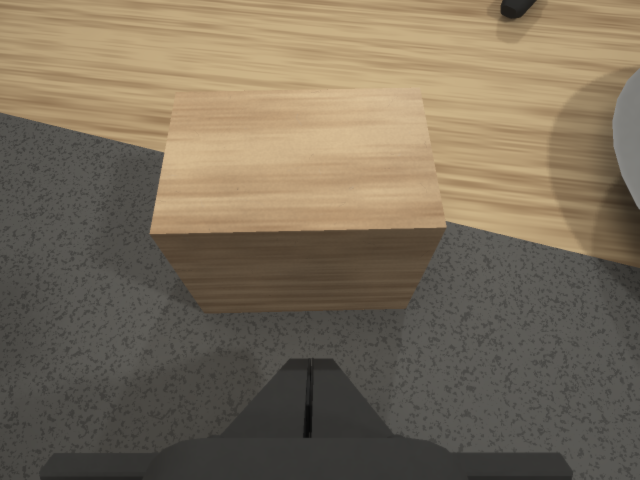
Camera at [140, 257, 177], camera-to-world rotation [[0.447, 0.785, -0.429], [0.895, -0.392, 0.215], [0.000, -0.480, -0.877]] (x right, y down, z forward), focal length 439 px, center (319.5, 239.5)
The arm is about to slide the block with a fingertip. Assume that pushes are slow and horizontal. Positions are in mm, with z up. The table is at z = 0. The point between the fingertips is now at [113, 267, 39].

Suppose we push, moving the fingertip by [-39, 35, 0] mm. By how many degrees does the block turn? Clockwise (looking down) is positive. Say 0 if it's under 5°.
-16
